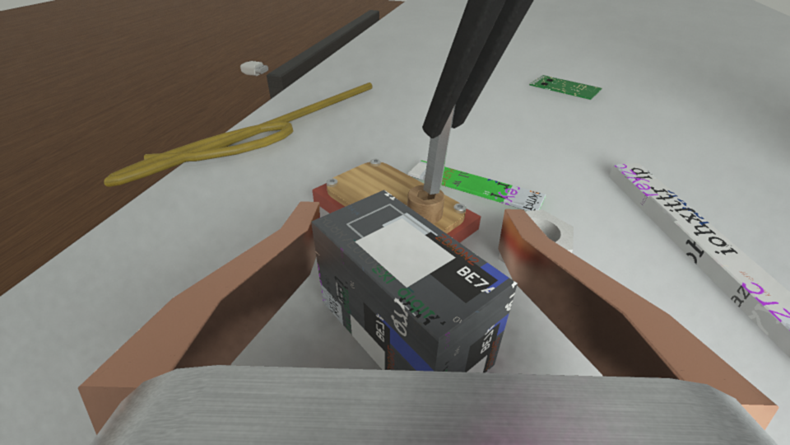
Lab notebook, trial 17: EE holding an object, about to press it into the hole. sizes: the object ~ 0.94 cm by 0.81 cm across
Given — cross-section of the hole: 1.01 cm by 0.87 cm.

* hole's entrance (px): [426, 194]
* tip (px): [431, 189]
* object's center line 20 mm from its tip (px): [436, 157]
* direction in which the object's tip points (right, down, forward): [-0.05, 0.69, 0.72]
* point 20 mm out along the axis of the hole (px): [428, 160]
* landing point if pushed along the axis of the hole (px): [431, 197]
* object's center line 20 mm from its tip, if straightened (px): [434, 153]
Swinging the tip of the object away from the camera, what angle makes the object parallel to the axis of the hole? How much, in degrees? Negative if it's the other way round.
-8
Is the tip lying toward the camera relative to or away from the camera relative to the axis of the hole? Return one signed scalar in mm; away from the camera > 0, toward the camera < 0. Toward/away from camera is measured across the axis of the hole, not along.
-2.4
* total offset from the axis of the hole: 3.7 mm
